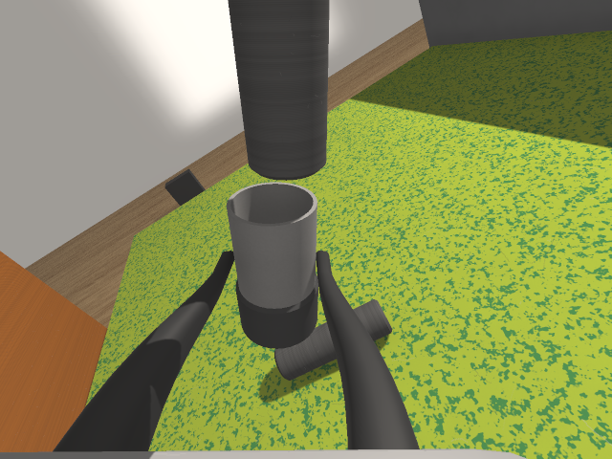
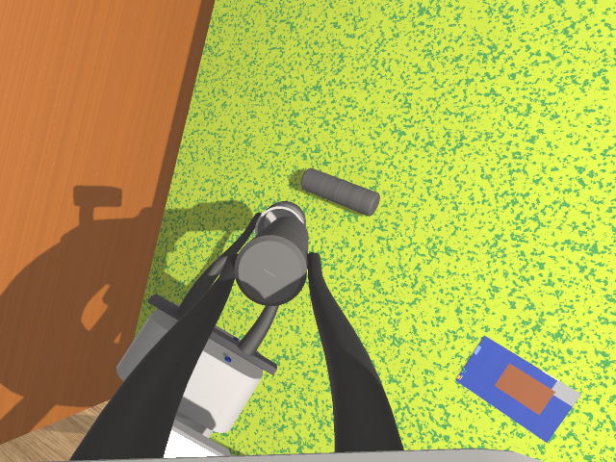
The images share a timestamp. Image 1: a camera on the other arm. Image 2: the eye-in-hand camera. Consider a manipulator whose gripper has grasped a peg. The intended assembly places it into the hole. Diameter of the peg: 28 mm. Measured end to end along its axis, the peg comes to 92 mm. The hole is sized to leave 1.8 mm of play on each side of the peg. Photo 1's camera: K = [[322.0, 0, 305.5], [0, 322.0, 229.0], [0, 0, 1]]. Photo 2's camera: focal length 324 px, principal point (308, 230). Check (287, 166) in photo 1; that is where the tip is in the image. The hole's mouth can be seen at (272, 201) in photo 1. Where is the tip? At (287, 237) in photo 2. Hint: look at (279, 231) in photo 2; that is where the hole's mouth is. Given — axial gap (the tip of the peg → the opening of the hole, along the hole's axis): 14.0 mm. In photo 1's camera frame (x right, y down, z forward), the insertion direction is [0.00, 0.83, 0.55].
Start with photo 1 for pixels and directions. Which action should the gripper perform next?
Move the peg 6.4 mm to the left. Then push it straight in.
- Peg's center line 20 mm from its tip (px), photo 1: (284, 109)
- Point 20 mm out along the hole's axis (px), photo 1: (269, 151)
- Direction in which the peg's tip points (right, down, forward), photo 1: [0.02, 0.82, 0.57]
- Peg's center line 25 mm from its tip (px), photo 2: (284, 243)
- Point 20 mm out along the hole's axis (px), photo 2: (277, 235)
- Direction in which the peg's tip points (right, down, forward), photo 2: [0.01, -0.13, 0.99]
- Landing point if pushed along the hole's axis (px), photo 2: (288, 234)
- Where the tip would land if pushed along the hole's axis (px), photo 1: (288, 199)
